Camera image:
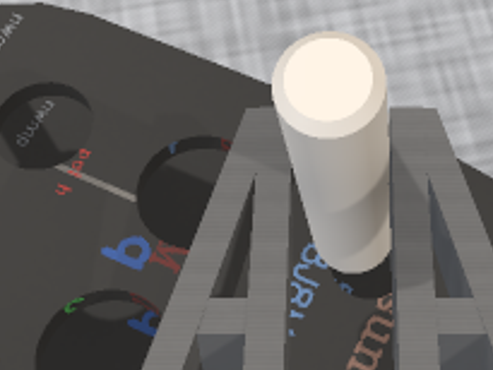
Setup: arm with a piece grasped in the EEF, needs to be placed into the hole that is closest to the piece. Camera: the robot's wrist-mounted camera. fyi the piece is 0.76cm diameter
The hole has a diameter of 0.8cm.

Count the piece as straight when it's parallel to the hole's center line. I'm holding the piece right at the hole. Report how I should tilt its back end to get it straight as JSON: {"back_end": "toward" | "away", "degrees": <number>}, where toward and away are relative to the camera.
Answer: {"back_end": "away", "degrees": 11.1}
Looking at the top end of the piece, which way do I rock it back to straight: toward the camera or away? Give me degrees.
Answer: Away from the camera, 11.1°
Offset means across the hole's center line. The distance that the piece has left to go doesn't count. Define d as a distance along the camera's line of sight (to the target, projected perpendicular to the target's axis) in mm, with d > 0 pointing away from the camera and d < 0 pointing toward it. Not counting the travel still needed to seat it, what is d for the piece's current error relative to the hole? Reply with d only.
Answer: -1.8
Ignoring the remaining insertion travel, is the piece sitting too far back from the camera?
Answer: No.
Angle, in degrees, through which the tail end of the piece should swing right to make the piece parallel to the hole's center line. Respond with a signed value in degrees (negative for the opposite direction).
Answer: 2.5
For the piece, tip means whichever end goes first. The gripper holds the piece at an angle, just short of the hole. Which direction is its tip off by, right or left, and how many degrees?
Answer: Right, 2.5 degrees
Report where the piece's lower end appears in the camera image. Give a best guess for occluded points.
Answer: (353, 235)
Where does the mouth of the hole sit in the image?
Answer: (369, 262)
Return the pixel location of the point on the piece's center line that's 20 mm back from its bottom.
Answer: (343, 172)
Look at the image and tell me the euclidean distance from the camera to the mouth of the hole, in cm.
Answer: 12.9 cm
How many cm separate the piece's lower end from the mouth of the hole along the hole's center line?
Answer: 0.99 cm
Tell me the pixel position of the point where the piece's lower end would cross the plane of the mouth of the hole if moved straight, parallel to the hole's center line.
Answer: (352, 278)
